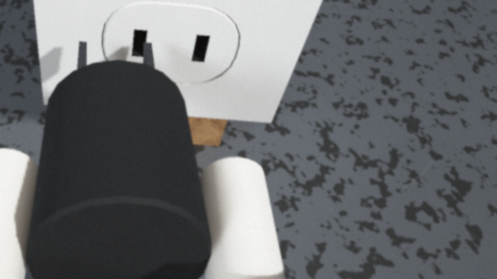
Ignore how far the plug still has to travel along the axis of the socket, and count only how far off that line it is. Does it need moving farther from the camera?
Yes.

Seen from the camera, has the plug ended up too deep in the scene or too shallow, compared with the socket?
Too shallow

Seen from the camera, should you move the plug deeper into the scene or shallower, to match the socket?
Deeper

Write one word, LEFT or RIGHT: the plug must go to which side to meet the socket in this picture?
RIGHT

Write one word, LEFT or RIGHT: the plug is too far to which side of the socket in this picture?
LEFT

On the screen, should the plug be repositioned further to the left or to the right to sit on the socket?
It should be repositioned further to the right.

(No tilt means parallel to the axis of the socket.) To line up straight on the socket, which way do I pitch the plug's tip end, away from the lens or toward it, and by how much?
Toward the lens, 11°

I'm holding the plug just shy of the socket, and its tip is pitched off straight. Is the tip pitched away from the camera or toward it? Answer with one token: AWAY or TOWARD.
AWAY

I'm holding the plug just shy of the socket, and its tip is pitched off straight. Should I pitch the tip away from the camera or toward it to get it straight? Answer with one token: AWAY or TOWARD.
TOWARD

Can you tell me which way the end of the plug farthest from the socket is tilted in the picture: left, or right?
Right

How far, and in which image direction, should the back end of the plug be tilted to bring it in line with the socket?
5° to the left
